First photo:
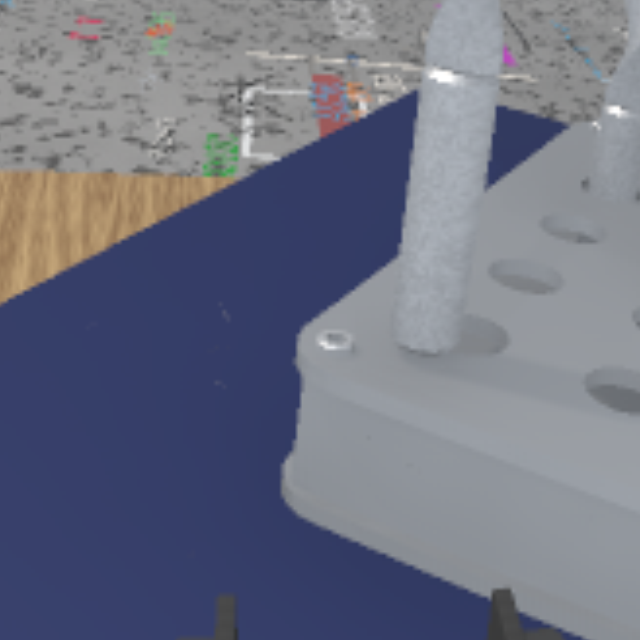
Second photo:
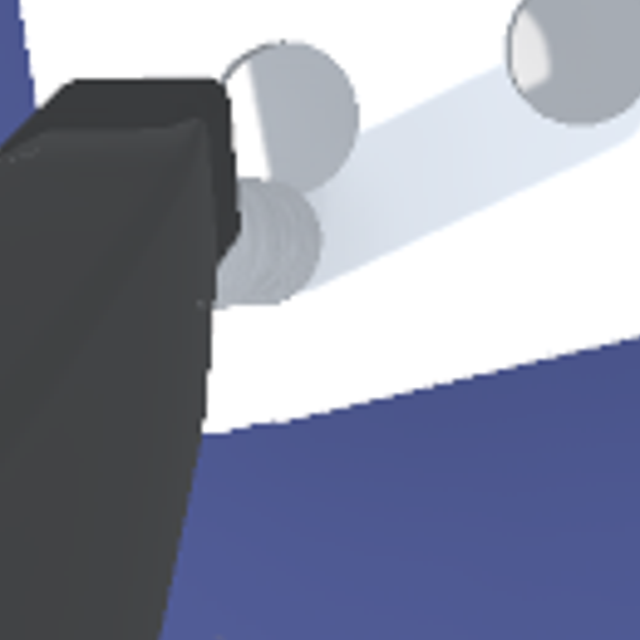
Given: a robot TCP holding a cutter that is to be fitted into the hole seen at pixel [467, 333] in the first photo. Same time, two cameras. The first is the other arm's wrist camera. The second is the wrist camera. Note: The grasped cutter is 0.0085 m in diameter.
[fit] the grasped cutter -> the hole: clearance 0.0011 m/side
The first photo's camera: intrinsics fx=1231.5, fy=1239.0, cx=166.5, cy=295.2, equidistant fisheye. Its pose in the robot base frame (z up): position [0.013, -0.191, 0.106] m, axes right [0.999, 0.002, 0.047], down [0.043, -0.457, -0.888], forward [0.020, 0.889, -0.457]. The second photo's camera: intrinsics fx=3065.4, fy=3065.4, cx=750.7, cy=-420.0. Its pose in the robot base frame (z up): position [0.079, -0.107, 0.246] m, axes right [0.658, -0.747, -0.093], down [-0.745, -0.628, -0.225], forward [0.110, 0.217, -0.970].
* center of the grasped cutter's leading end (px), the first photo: [423, 340]
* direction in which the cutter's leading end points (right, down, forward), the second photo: [0.10, 0.22, 0.97]
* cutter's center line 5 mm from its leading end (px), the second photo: [244, 242]

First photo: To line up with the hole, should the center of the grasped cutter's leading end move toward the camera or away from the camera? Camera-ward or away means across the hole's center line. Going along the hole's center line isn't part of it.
away

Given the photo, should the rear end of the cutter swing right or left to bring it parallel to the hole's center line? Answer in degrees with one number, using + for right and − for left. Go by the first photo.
0
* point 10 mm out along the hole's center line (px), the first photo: [479, 260]
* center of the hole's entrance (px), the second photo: [282, 119]
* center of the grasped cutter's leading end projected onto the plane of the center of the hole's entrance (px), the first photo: [421, 352]

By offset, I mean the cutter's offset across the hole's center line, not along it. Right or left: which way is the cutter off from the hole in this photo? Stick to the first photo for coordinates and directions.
It's off to the left.
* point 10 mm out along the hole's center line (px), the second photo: [246, 110]
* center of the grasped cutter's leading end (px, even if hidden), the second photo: [263, 243]
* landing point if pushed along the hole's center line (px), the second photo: [268, 243]
